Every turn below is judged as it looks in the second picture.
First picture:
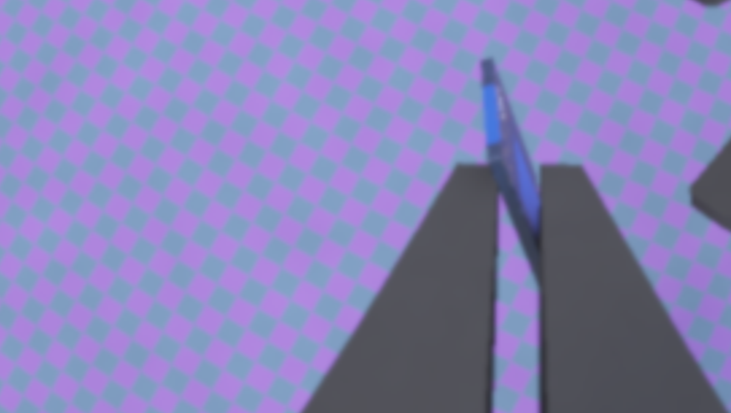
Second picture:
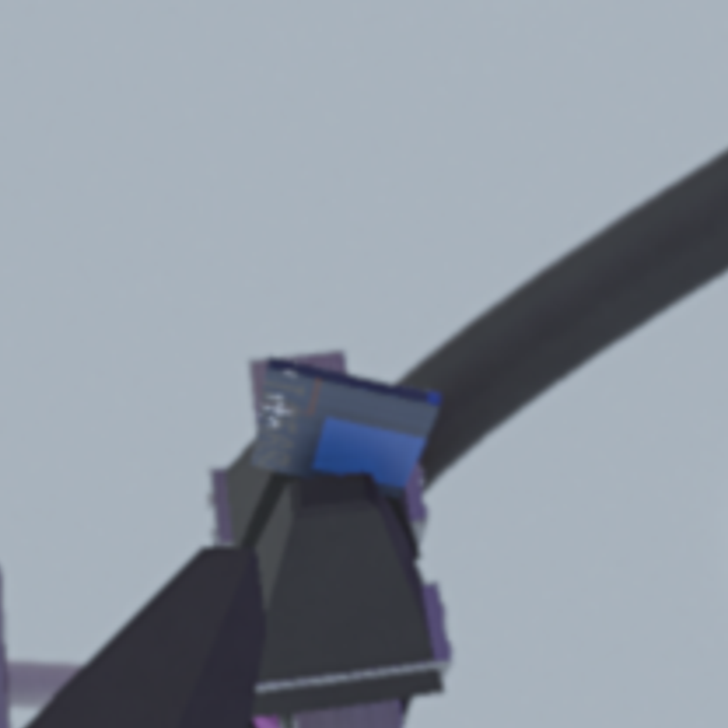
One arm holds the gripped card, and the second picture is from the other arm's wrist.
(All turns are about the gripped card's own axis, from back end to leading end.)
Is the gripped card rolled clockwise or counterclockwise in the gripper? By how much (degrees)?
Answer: 18° clockwise

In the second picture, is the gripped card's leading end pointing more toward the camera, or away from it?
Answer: toward

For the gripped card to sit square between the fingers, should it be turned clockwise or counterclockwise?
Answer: counterclockwise
